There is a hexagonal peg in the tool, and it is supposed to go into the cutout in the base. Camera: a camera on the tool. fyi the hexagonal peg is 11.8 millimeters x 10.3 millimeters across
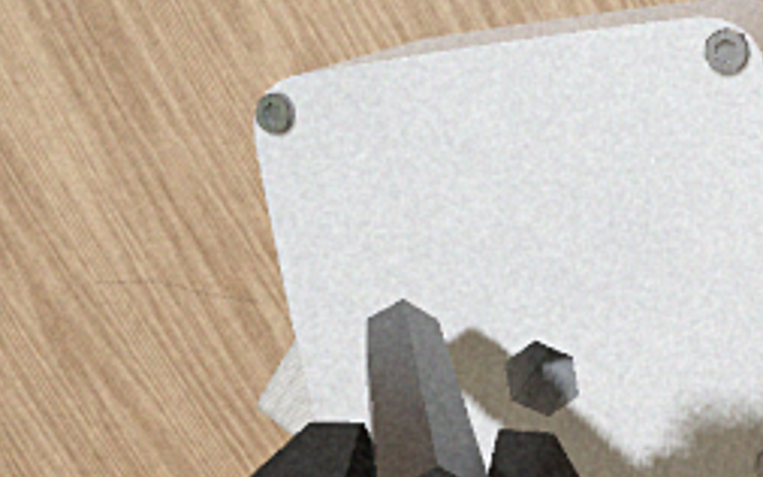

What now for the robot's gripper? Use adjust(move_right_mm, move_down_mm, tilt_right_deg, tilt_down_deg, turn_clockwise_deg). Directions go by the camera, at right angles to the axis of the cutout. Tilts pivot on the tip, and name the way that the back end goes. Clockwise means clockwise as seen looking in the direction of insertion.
adjust(12.2, 16.8, -23, 5, -12)
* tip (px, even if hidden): (401, 338)
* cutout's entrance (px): (541, 379)
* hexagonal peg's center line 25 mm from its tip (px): (410, 386)
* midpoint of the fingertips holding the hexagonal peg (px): (437, 443)
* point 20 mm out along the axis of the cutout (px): (509, 425)
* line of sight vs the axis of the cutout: 25°
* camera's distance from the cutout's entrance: 20.6 cm
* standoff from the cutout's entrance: 30 mm
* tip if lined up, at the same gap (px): (490, 452)
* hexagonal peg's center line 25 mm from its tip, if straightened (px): (333, 403)
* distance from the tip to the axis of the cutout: 21 mm
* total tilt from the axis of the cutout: 23°
